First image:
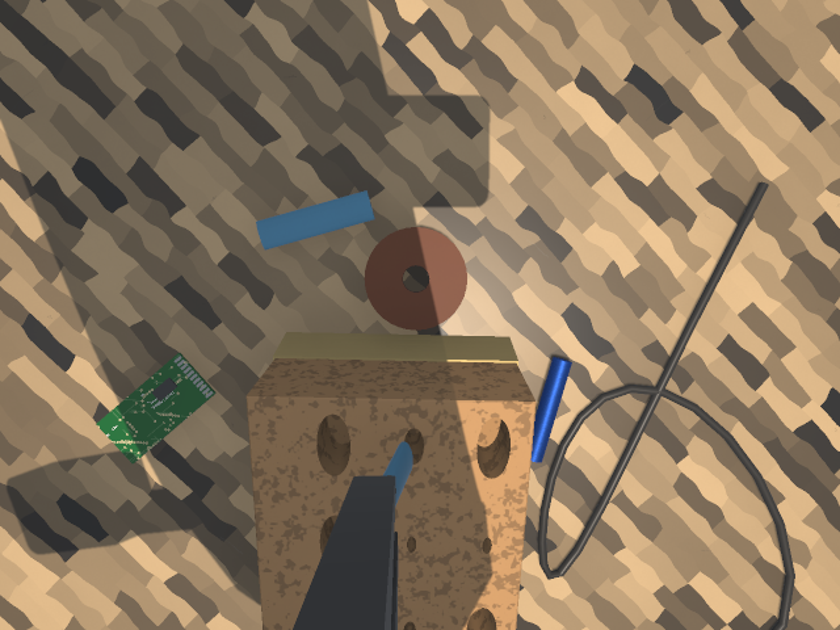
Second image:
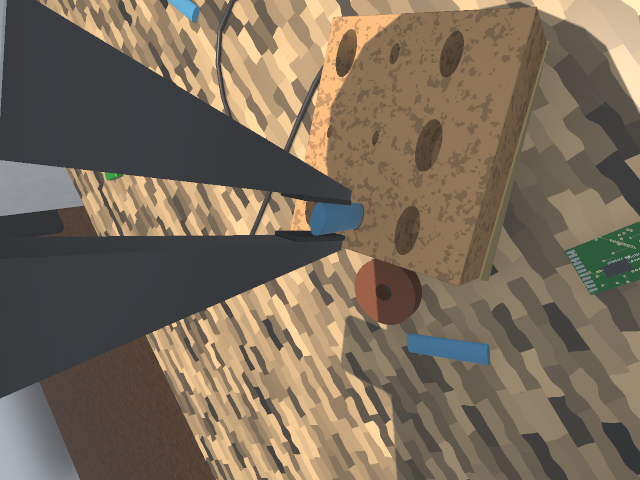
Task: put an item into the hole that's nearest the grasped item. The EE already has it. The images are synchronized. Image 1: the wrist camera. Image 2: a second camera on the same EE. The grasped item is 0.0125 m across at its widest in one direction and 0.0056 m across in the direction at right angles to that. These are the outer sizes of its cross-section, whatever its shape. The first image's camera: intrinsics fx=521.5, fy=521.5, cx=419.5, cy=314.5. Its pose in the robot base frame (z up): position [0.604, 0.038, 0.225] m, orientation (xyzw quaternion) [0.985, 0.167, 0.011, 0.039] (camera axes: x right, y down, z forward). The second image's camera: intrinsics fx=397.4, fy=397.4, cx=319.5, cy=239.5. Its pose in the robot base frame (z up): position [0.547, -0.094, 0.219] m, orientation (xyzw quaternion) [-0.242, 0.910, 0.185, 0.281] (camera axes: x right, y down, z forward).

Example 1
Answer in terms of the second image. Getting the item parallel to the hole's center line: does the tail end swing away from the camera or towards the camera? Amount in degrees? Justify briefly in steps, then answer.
Tip at (356, 215)
30 mm back along its center line: (334, 217)
If it were straight, that would be at (321, 213)
The difference has a component of 13.1 px towards the camera
At about 2.02 px/mm, that's 13.1 / 2.02 = 6.5 mm
Its tail end leans asin(6.5 / 30) = 13° that way, so its tip points away from the camera
Answer: Away, 13°
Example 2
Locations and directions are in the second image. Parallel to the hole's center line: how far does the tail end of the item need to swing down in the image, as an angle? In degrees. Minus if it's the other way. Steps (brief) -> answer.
Tip at (356, 215)
30 mm back along its center line: (334, 217)
If it were straight, that would be at (321, 213)
The difference has a component of 3.1 px down in the image
At about 2.43 px/mm, that's 3.1 / 2.43 = 1.3 mm
Its tail end leans asin(1.3 / 30) = 2° that way, so its tip points up in the image
Answer: -2
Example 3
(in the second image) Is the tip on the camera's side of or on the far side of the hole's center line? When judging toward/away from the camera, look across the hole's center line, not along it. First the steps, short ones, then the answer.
The second image: tip at (356, 215), hole at (357, 216)
The first image: tip at (404, 458), hole at (413, 447)
Let g be the gap along the axis, d the offset away from the second image's camera, and s the offset downward in the second image
s ≈ -0.4 mm
In the second image it looks 0.3 mm out along the axis: 0.49 g + 0.87 d = 0.3
In the first image it looks 3.8 mm out along the axis: 0.49 g - 0.15 d - 0.86 s = 3.8
Solving: g = 6.1 mm, d = -3.1 mm
Answer: Camera's side
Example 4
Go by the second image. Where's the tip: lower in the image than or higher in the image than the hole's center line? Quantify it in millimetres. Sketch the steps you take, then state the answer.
Tip at (356, 215), hole at (357, 216)
Gap along the axis ≈ 5.9 mm
Pushed straight in, it lands at (362, 216)
Its miss has a component of 0.9 px up in the image
Scale that way ≈ 2.04 px/mm
Offset = 0.9 / 2.04 = 0.4 mm
Answer: Higher, 0.4 mm
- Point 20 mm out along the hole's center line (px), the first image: (413, 481)
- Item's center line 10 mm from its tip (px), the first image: (396, 475)
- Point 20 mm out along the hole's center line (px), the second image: (335, 215)
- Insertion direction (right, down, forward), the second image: [0.57, -0.02, 0.82]
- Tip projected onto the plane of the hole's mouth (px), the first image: (404, 449)
